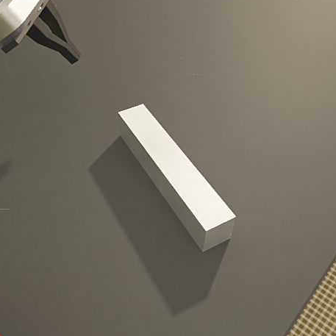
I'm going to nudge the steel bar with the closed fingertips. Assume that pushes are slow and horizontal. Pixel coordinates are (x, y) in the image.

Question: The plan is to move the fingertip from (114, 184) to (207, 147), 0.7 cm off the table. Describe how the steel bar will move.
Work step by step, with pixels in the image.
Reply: In the image, it goes mostly right.
The center of mass is at (169, 169). Projected to the push's height, it's at (169, 176).
The push's line passes above the center of mass.
Pushing right, above the center of mass, turns it clockwise.
Answer: It slides, and turns clockwise by about 45° (seen from above).
